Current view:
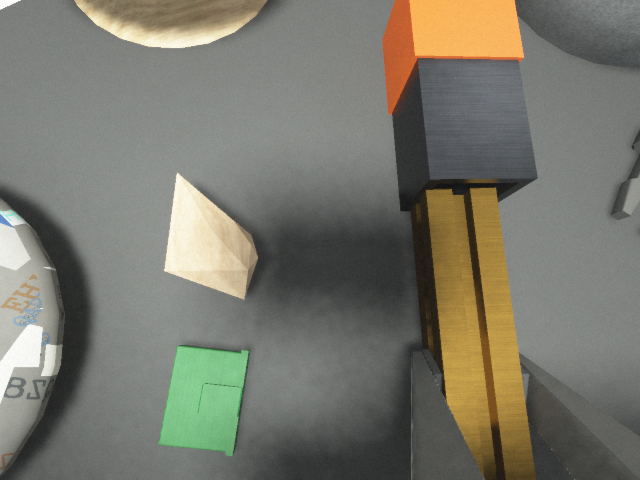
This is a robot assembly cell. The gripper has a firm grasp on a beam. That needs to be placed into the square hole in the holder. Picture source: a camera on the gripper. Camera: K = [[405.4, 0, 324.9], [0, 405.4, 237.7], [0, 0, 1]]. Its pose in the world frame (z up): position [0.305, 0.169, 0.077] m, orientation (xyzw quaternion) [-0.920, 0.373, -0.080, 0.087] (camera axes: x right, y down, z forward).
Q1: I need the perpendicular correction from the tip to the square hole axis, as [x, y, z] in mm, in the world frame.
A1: [2.6, -2.4, 0.7]

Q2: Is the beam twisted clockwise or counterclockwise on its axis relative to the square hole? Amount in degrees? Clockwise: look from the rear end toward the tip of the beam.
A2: Counterclockwise, 4°

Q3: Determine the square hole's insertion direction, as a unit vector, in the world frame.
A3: [0.67, 0.74, 0.00]

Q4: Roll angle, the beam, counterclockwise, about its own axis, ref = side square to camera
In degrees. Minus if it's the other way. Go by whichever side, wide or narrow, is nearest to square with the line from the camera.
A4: -19

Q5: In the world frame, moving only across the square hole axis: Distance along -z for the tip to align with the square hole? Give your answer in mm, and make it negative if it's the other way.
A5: -0.7

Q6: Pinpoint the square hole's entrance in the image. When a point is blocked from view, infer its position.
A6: [461, 196]

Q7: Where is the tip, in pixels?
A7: [449, 199]

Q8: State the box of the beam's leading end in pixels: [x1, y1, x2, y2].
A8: [410, 187, 495, 210]

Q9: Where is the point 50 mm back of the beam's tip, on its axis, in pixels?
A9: [468, 369]

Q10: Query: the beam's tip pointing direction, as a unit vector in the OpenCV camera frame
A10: [-0.04, -0.98, 0.22]

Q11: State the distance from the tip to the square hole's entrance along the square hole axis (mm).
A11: 0.7 mm

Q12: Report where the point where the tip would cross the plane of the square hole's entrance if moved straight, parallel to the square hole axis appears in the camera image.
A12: [449, 197]
